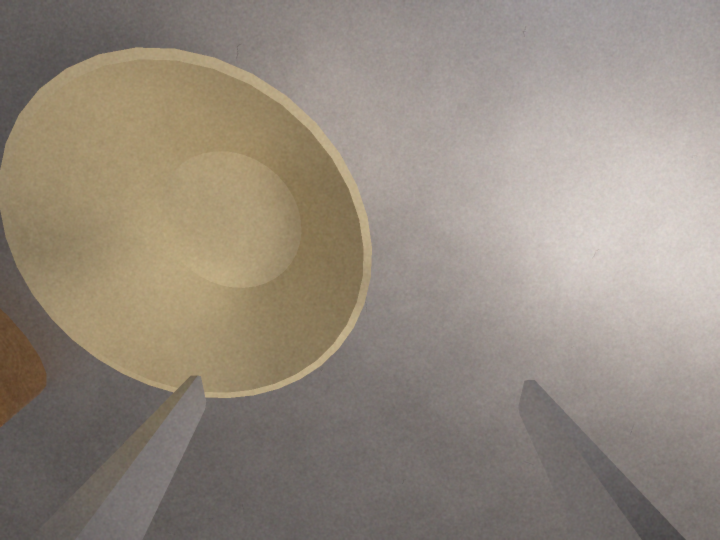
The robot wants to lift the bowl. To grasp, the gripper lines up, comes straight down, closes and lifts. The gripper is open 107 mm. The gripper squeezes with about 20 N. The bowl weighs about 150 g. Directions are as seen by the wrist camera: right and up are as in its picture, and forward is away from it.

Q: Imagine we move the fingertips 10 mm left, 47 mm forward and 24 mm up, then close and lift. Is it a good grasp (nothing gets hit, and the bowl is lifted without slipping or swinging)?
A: No

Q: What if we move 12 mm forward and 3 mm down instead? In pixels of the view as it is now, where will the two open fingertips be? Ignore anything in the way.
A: [217, 386] and [506, 390]

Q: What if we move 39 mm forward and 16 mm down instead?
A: [241, 396] and [481, 400]

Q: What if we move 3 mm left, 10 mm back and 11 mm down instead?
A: [179, 433] and [525, 438]
